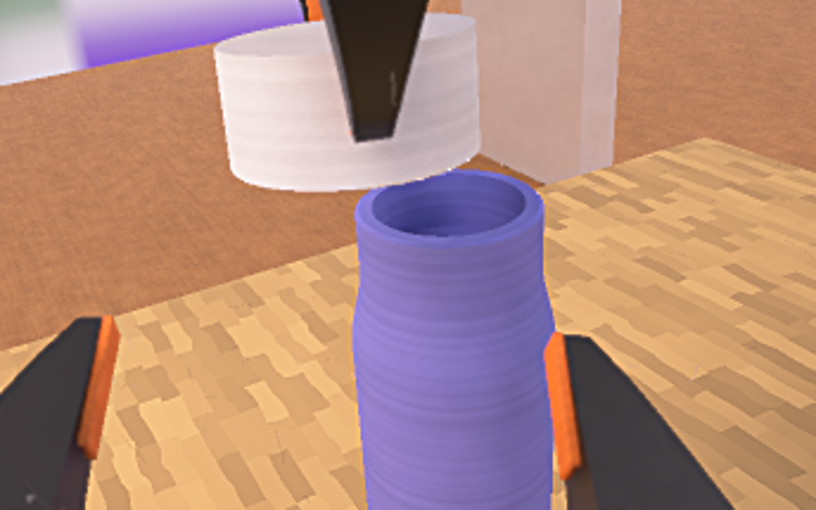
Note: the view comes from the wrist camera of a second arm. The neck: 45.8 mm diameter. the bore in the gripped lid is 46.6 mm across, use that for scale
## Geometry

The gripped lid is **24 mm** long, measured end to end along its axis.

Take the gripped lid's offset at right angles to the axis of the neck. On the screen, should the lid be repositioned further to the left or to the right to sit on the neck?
It should be repositioned further to the right.
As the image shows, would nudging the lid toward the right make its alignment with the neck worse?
No
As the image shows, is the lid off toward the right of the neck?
No
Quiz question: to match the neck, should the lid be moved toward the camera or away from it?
Away from it
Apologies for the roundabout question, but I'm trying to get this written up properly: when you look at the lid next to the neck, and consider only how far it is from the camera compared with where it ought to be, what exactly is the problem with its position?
It's too close to the camera
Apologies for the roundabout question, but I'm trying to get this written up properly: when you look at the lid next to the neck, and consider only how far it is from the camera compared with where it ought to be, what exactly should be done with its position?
Move it farther from the camera
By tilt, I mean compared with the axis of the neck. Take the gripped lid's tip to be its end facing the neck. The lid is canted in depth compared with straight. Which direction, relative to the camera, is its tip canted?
Toward the camera
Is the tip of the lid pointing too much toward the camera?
Yes
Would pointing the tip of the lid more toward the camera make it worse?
Yes
